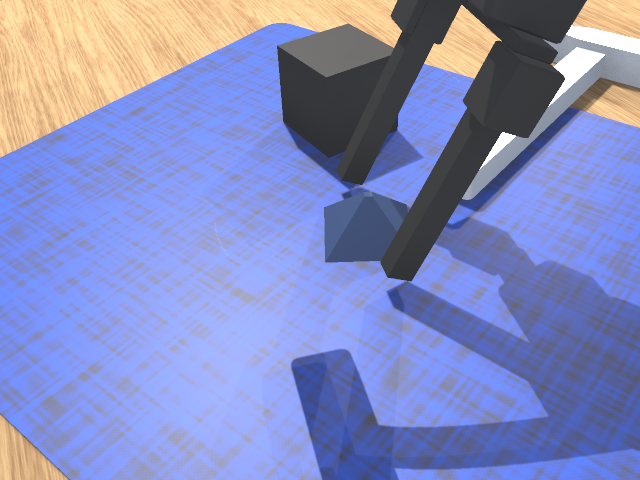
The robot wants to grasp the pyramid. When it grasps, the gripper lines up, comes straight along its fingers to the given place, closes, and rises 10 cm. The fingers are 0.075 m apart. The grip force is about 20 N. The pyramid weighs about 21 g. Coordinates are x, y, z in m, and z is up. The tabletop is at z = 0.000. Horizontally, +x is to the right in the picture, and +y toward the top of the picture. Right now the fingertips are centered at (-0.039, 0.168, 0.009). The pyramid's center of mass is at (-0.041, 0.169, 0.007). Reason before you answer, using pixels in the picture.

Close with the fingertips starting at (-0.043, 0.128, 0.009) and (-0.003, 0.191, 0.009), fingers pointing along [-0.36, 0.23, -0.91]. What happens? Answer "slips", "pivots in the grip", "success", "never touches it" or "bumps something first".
Open fingertips: (367, 269) and (430, 193)
Their height above the table: 0.009 m
Way in: clear.
The fingers overlap it by 0.004 m from their tips.
They meet a corner or a slope.
That's too steep for friction to hold.
Answer: slips
